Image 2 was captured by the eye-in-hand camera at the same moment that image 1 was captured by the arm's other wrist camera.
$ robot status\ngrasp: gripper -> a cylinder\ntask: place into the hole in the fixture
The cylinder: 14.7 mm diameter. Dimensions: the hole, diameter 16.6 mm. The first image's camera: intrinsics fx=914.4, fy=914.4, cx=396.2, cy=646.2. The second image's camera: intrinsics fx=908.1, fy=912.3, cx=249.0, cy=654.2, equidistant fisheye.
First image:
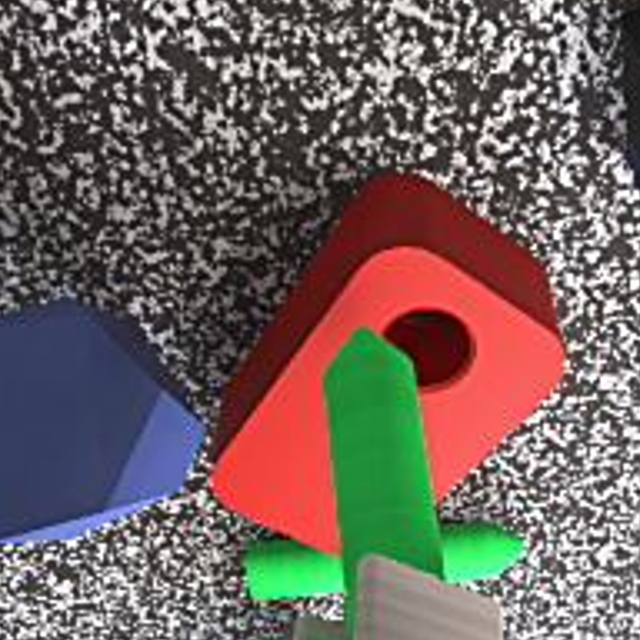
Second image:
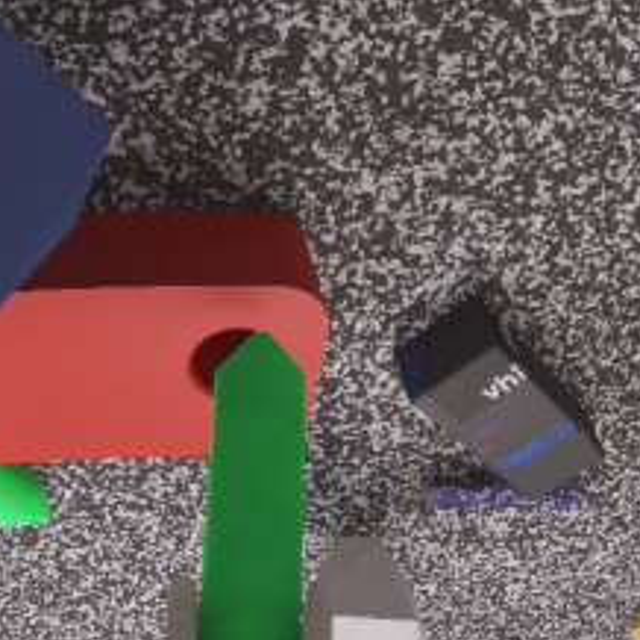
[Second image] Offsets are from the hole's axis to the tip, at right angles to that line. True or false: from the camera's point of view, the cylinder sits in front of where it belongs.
True
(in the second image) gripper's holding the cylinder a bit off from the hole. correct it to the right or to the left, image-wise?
to the left
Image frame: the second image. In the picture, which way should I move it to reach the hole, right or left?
left
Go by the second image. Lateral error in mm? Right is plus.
5.2 mm
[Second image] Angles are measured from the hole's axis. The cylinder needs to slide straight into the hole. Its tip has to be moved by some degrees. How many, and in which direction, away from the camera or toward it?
10 degrees, away from the camera.
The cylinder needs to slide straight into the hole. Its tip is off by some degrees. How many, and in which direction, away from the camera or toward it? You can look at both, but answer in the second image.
10 degrees, toward the camera.
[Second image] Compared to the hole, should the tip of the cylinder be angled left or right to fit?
Left.
